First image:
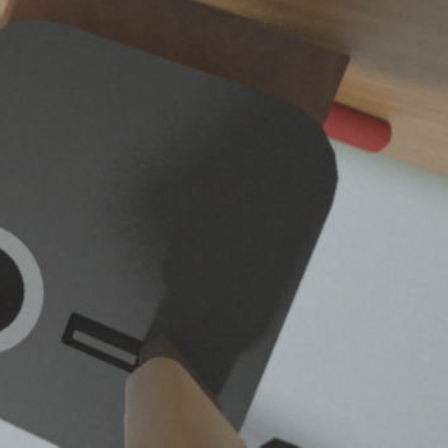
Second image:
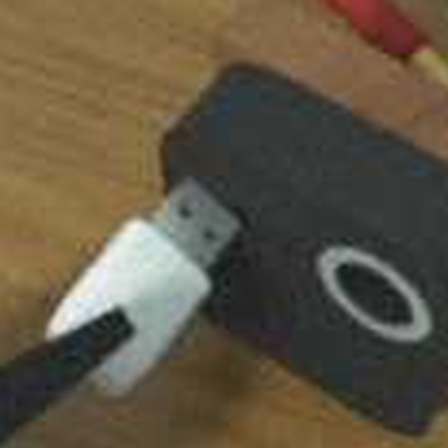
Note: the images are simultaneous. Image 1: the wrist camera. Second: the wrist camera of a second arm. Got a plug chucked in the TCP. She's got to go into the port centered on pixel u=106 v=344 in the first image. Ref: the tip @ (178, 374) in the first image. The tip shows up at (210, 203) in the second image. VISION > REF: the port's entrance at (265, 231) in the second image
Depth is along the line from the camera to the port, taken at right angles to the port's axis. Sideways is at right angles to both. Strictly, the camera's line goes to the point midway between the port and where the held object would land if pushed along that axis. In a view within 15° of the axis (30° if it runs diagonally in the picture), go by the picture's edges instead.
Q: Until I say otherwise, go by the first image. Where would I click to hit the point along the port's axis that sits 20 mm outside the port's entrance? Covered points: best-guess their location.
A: (106, 420)

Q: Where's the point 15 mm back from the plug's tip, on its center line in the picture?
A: (188, 433)

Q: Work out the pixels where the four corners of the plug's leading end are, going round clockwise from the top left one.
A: (138, 349), (162, 331), (219, 400), (194, 418)

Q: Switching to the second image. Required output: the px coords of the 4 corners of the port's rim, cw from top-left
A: (233, 204), (297, 241), (297, 259), (233, 222)

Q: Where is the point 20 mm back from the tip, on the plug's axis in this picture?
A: (140, 291)

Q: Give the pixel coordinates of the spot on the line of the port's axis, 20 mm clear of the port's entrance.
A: (192, 320)

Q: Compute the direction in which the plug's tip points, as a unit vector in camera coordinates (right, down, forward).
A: [0.55, -0.66, 0.52]

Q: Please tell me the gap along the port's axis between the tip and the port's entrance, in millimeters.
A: 0.4 mm

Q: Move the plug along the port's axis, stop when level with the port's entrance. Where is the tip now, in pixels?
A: (211, 201)

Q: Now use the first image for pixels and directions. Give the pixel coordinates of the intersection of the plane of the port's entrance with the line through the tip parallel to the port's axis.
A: (178, 373)

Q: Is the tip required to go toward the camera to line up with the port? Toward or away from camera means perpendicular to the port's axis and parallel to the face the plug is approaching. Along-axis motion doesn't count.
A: Yes

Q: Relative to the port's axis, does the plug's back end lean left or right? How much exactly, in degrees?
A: Left, 2°

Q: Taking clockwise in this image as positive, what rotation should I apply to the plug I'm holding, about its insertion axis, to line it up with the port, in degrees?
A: -29°

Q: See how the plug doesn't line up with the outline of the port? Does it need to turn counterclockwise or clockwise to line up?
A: counterclockwise
